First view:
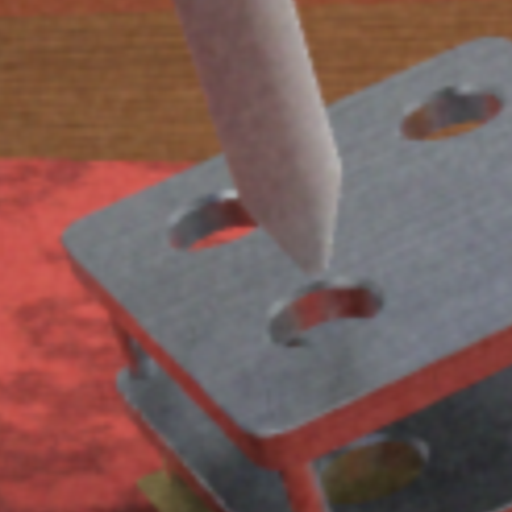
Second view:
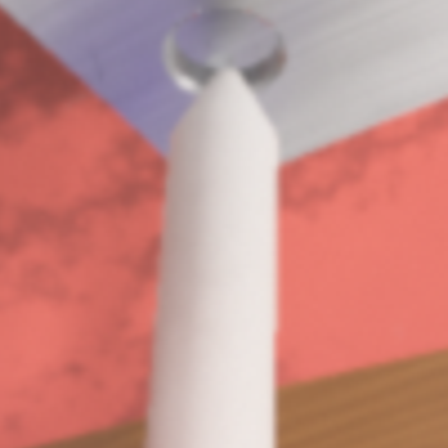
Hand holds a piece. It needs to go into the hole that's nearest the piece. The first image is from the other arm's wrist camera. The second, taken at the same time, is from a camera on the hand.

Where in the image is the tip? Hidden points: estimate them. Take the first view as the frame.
[316, 268]
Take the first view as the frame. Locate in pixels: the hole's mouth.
[322, 311]
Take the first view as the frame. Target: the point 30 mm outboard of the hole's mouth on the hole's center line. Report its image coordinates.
[262, 110]
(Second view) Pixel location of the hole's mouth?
[224, 55]
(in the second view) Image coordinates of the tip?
[227, 77]
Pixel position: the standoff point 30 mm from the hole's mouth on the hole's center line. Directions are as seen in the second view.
[215, 204]
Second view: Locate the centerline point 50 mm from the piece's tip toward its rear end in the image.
[212, 376]
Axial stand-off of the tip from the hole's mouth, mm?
6.1 mm
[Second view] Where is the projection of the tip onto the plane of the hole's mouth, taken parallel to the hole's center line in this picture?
[229, 50]
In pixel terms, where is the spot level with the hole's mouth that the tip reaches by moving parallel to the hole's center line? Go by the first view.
[327, 307]
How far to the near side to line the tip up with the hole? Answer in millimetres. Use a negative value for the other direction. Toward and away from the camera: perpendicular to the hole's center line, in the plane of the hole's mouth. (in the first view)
+0.7
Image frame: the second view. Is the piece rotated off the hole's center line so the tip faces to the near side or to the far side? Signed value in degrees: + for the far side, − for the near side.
-2
